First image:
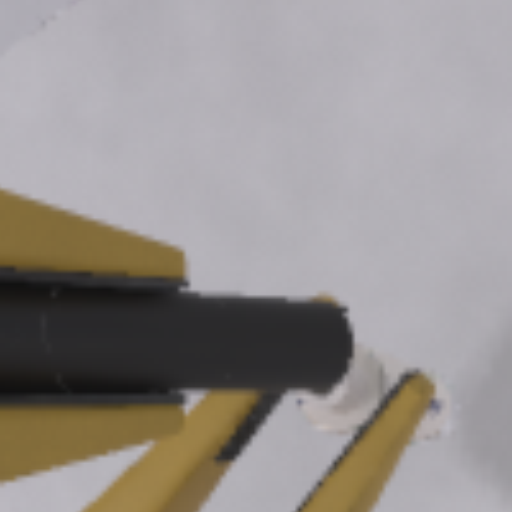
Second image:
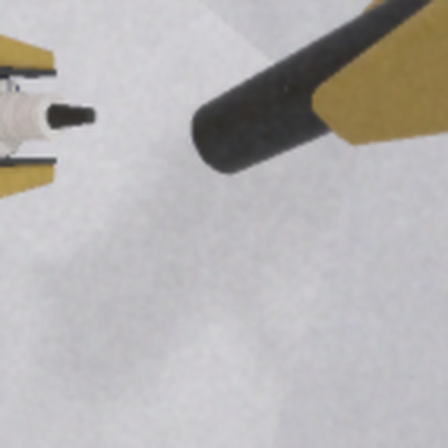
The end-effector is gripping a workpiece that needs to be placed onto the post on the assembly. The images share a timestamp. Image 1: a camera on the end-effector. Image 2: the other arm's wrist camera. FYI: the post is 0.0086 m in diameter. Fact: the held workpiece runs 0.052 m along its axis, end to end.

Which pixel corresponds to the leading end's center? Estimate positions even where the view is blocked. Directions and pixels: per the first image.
(321, 345)
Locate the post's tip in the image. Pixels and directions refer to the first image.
(306, 379)
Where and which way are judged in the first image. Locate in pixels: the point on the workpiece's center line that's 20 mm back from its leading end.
(200, 342)
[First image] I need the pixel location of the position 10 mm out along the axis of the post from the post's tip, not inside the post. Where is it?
(286, 374)
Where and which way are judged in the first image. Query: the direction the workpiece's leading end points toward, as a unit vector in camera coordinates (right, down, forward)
[0.75, 0.01, 0.66]
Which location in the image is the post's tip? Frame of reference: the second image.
(91, 115)
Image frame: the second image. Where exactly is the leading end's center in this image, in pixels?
(220, 138)
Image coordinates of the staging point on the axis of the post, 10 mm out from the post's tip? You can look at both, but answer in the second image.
(145, 115)
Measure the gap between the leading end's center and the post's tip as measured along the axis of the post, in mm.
18.9 mm
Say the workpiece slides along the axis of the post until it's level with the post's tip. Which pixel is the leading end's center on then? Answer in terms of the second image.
(116, 137)
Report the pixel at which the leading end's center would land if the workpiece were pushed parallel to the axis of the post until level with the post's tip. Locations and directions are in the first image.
(356, 357)
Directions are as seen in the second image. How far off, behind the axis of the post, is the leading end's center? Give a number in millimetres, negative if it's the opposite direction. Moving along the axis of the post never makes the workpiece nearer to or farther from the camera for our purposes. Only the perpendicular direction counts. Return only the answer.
6.8
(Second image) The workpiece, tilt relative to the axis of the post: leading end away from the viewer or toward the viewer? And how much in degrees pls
Away, 22°
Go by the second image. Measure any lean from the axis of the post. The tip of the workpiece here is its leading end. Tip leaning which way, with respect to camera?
Away from the camera.
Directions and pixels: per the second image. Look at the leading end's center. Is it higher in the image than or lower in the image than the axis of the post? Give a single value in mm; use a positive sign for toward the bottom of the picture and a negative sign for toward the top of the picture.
3.5
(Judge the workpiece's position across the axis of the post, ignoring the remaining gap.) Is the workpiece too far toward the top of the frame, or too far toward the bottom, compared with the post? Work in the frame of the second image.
Too far toward the bottom
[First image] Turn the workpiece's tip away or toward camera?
away
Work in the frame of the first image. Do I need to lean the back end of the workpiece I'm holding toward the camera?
Yes.
